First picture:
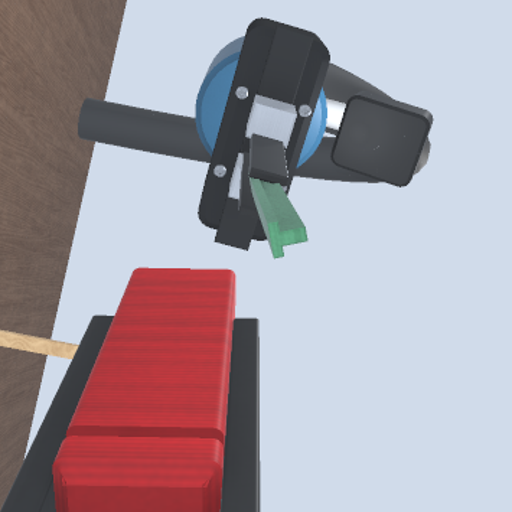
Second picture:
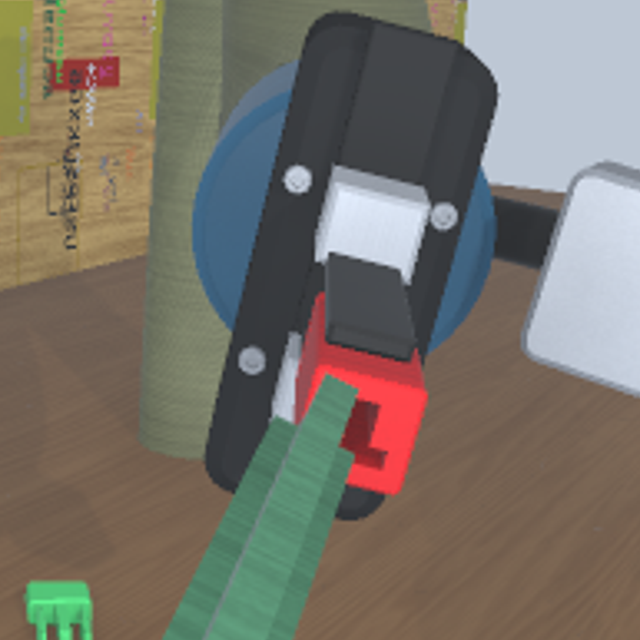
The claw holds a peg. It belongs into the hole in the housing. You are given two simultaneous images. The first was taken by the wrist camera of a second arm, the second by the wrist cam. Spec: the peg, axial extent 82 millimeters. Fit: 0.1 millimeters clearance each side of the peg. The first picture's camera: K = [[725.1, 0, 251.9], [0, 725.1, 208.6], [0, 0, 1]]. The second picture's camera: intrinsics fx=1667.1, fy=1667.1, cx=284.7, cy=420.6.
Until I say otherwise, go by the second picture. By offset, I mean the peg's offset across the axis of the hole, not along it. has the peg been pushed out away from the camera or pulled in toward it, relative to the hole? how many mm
pulled in toward the camera, 20.2 mm

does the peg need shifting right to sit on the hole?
yes

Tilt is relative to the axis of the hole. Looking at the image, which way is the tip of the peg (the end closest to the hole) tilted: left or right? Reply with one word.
right

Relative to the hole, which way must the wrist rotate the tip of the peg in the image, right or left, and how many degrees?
Left, 7.8 degrees

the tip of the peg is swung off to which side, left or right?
right

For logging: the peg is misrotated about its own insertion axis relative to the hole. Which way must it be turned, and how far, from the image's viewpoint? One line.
counterclockwise 11.3 degrees

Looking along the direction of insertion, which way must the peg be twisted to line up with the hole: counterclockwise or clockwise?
counterclockwise

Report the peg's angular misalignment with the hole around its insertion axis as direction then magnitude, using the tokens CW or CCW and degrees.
CW 11.3

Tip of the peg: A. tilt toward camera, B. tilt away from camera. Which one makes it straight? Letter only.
B

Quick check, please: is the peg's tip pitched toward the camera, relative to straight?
Yes

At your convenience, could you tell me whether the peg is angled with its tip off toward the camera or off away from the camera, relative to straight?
Toward
